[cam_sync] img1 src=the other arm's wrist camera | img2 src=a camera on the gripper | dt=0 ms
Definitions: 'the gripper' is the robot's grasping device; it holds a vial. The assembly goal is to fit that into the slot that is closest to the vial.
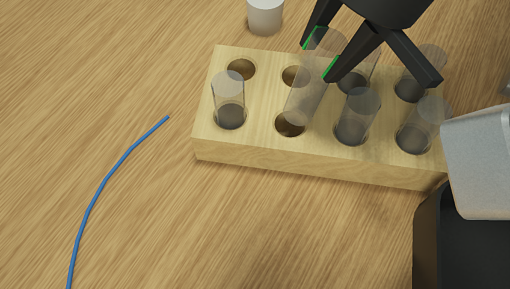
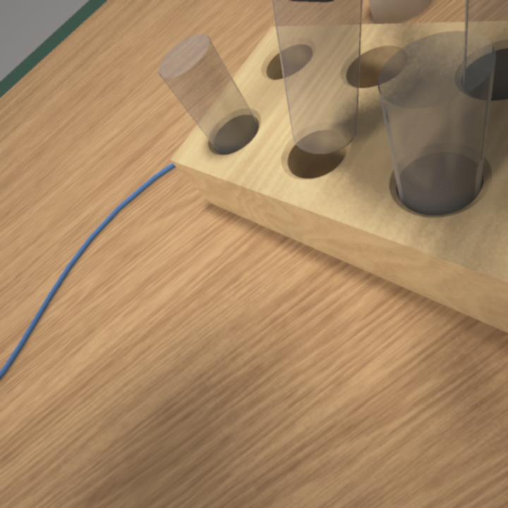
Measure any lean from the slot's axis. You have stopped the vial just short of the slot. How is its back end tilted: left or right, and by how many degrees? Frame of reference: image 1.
Right, 9°
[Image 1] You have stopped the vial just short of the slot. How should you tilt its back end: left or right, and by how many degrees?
Left, 9°
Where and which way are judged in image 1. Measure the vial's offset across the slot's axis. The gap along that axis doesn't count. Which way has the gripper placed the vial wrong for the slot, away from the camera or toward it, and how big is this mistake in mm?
Away from the camera, 3.3 mm.
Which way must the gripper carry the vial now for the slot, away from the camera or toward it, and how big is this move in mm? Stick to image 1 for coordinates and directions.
Toward the camera, 3.3 mm.
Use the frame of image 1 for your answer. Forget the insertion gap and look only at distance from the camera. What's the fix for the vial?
Move it toward the camera.
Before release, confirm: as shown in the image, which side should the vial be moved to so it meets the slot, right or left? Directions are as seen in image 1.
Left
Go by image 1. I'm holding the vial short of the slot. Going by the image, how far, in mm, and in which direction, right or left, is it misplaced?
3.9 mm, right
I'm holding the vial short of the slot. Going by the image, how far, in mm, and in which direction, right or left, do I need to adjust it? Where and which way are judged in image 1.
3.9 mm, left
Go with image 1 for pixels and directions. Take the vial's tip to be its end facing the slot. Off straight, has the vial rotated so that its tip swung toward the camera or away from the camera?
Toward the camera
